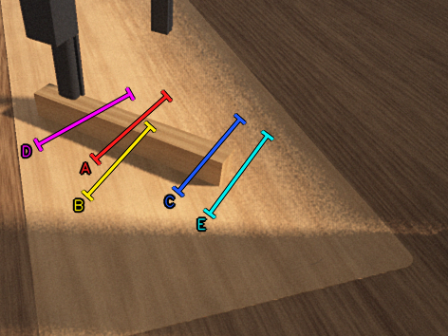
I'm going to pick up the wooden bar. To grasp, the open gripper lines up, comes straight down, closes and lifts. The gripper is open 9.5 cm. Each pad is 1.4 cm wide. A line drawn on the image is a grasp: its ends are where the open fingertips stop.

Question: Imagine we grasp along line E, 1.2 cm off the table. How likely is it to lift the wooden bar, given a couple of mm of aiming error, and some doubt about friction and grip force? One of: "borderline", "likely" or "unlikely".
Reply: unlikely
